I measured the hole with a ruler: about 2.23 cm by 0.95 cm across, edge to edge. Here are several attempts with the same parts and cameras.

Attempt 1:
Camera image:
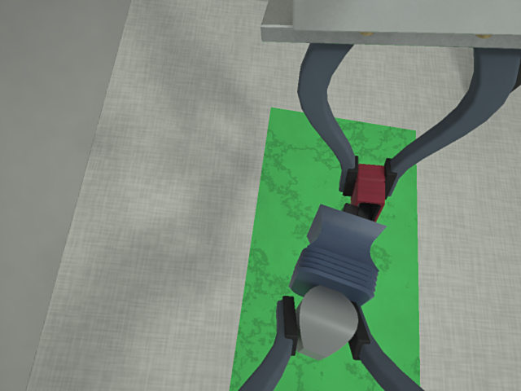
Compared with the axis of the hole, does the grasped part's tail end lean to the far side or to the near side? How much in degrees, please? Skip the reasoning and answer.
near side, 6.2°
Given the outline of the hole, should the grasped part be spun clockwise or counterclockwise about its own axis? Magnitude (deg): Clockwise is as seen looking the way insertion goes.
counterclockwise, 8.1°
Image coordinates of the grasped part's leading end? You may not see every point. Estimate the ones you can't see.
x=347, y=213
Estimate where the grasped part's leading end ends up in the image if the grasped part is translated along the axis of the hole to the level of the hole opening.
x=347, y=211

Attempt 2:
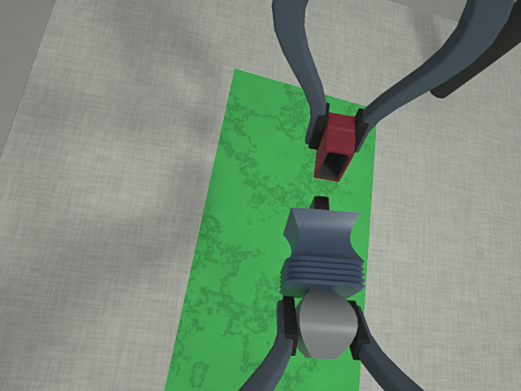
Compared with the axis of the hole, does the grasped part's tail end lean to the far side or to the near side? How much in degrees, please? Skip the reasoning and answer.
far side, 1.2°
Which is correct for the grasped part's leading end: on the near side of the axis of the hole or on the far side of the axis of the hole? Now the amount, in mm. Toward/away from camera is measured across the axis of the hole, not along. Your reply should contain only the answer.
far side, 16.4 mm
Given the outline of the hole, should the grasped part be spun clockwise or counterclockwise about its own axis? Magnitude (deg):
clockwise, 0.9°
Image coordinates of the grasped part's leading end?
x=317, y=204
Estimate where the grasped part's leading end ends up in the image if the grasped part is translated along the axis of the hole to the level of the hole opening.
x=320, y=182

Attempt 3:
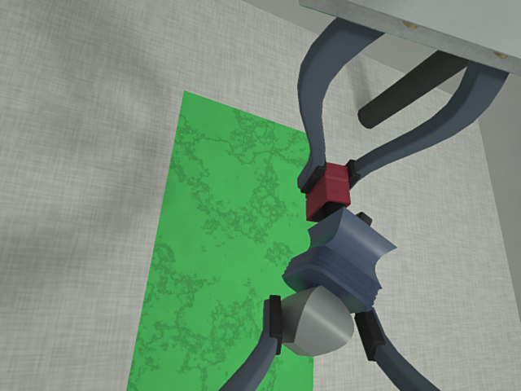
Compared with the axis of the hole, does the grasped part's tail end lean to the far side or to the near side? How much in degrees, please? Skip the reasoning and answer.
near side, 12.2°
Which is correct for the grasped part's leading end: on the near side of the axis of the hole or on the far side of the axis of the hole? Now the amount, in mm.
far side, 7.5 mm
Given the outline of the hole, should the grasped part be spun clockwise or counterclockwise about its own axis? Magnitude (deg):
counterclockwise, 5.8°
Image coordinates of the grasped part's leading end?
x=356, y=221
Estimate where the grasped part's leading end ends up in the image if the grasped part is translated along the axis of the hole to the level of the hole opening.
x=355, y=216

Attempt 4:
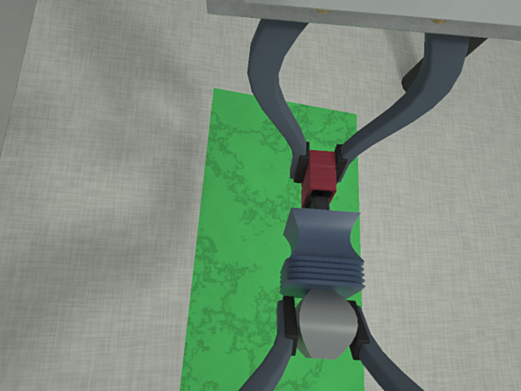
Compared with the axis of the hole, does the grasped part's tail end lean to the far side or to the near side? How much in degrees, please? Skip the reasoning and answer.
0.0°
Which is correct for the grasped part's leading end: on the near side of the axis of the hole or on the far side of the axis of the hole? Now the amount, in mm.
0.0 mm
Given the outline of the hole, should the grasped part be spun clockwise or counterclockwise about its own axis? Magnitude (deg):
0.0°
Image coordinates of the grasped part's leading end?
x=317, y=204
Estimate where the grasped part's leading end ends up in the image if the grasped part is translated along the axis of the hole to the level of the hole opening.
x=317, y=200

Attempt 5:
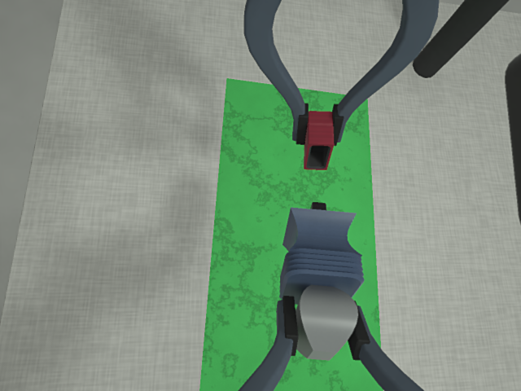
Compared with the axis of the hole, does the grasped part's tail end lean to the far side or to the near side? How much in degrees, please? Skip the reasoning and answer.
near side, 11.3°
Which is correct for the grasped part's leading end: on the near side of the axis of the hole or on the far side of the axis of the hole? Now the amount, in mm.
far side, 8.7 mm
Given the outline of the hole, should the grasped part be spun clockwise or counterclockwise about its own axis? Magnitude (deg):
counterclockwise, 4.1°
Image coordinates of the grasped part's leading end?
x=315, y=212
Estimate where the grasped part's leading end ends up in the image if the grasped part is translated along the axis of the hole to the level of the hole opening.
x=315, y=166
